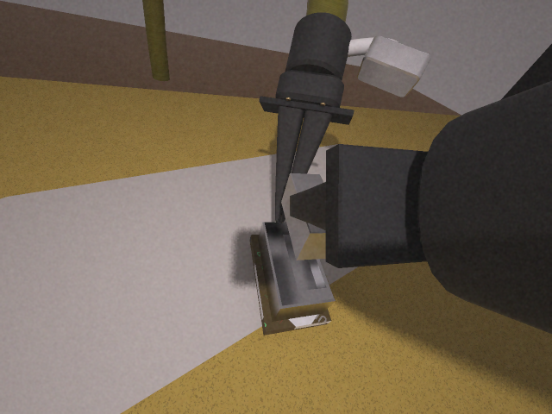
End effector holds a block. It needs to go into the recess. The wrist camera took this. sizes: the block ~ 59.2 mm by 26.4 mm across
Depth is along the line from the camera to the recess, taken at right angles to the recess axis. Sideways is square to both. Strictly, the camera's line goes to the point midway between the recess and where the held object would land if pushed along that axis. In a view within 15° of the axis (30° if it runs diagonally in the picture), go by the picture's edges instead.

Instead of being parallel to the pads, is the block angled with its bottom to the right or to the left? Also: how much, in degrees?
Unclear from this view: probably between 22° left and 7° right. A closer look or another angle would help.
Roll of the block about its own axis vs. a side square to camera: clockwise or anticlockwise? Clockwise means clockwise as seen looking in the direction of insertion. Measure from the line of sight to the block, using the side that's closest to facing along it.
anticlockwise
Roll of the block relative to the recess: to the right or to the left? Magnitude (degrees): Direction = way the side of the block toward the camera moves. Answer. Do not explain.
left, 2°
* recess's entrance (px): (303, 259)
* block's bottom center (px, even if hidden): (302, 228)
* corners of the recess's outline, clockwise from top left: (283, 234), (307, 233), (326, 287), (298, 291)
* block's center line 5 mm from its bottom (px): (304, 224)
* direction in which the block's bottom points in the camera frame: [-0.19, 0.68, 0.71]
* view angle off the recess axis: 36°
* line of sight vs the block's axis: 42°
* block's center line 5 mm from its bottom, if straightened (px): (304, 224)
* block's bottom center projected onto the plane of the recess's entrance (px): (289, 255)
